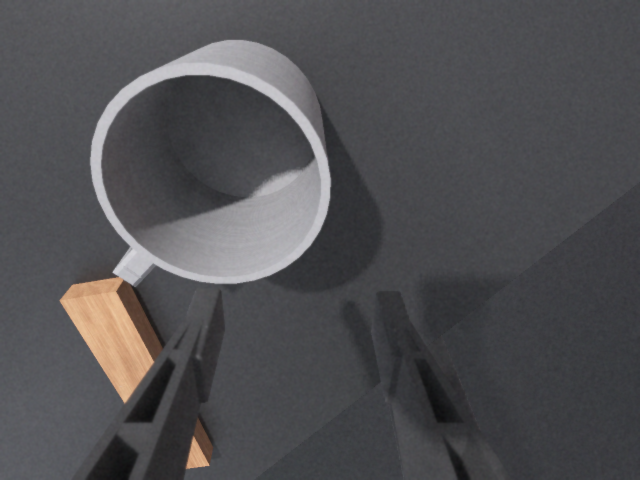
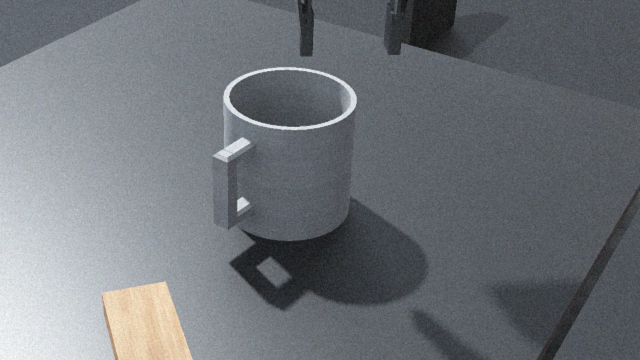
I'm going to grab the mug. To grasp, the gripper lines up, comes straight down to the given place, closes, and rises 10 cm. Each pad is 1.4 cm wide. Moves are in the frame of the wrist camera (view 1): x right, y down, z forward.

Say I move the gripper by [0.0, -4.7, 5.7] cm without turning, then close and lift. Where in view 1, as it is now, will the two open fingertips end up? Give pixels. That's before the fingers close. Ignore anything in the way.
[253, 182] and [356, 185]

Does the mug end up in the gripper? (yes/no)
yes

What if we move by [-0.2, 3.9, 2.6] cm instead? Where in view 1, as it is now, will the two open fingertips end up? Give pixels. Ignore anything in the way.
[234, 403] and [358, 403]

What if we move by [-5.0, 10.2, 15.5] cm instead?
[203, 420] and [270, 420]

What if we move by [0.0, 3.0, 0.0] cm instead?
[223, 407] and [373, 407]

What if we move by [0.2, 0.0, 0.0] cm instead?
[229, 310] and [379, 312]

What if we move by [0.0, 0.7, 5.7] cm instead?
[253, 303] and [356, 304]

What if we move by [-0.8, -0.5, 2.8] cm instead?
[220, 284] and [342, 285]

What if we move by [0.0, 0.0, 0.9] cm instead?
[229, 305] and [369, 307]

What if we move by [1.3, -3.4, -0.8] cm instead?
[262, 195] and [421, 199]
